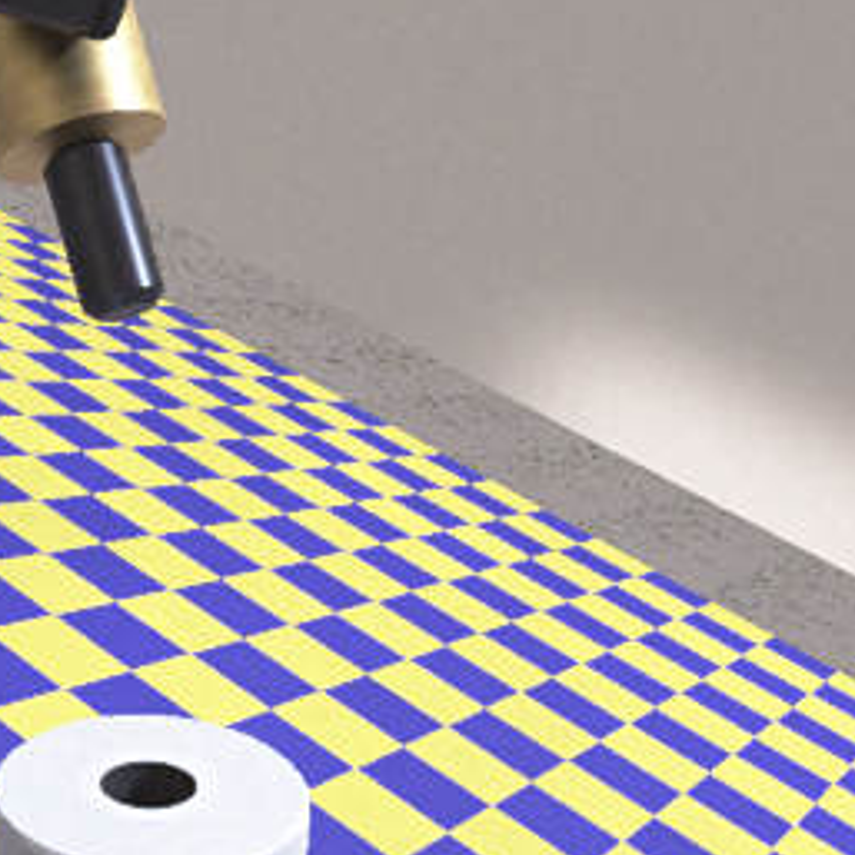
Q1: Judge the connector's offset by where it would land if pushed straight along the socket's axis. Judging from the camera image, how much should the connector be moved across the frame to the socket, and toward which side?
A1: 2.0 mm toward the right
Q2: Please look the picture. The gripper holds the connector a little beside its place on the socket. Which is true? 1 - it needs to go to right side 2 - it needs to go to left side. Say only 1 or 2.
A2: 1
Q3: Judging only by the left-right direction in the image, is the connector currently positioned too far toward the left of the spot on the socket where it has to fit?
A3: Yes
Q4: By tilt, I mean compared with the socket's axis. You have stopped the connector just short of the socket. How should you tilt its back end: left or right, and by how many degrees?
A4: Right, 17°
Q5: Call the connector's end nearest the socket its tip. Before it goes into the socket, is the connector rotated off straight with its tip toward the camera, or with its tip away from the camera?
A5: It's rotated with its tip toward the camera.
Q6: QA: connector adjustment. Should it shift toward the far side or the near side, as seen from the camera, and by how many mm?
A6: Near side, 14.3 mm
